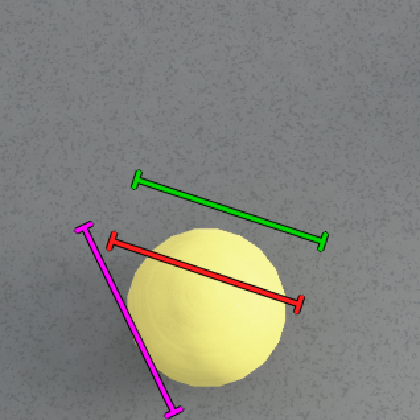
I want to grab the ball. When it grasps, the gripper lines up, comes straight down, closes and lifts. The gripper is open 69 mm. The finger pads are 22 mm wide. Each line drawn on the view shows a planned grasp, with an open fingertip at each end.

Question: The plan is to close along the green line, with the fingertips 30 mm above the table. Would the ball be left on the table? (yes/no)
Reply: yes
